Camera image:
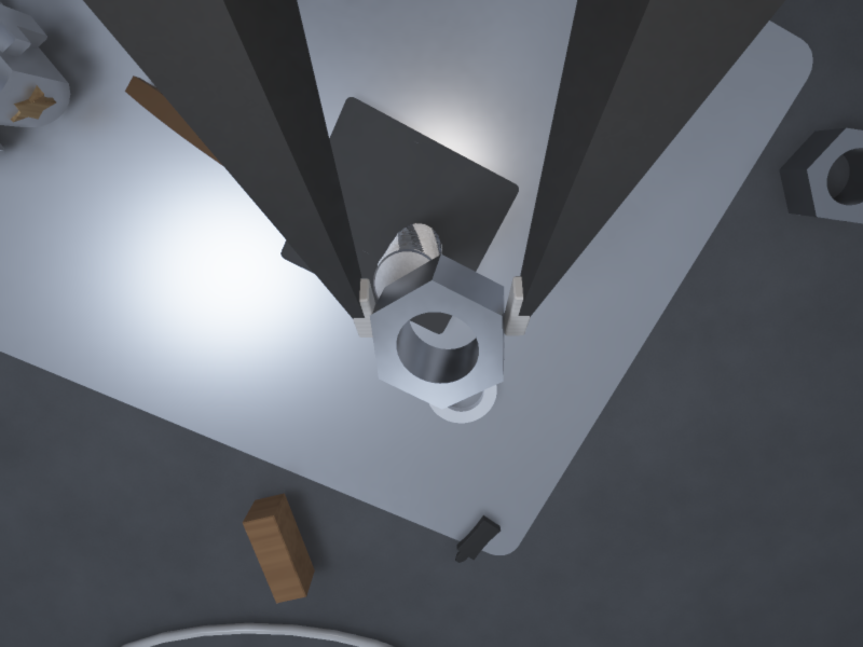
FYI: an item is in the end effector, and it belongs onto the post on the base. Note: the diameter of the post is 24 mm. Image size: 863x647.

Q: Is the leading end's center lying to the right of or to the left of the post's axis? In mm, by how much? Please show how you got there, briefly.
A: Leading end at (445, 317), post at (407, 284)
Gap along the axis ≈ 5.1 mm
Pushed straight on, it lands at (445, 313)
Its miss has a component of 37.8 px right
Scale that way ≈ 2.97 px/mm
Offset = 37.8 / 2.97 = 12.7 mm
=> right, 12.7 mm
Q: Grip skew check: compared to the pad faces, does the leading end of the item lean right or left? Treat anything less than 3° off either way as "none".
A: right
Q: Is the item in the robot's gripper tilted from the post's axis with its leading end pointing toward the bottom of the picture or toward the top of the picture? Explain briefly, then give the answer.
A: Leading end at (445, 317)
20 mm back along its center line: (437, 348)
If it were straight, that would be at (446, 335)
The difference has a component of 13.8 px toward the bottom of the picture
At about 3.22 px/mm, that's 13.8 / 3.22 = 4.3 mm
Its back end leans asin(4.3 / 20) = 12° that way, so its leading end points toward the top of the picture
=> up
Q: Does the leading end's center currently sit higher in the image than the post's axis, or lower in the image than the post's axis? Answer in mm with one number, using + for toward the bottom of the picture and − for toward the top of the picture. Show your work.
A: Leading end at (445, 317), post at (407, 284)
Gap along the axis ≈ 5.1 mm
Pushed straight on, it lands at (445, 313)
Its miss has a component of 29.0 px toward the bottom of the picture
Scale that way ≈ 2.89 px/mm
Offset = 29.0 / 2.89 = 10.0 mm
=> 10.0
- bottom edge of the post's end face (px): (407, 315)
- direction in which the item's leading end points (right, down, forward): [0.14, -0.47, 0.87]
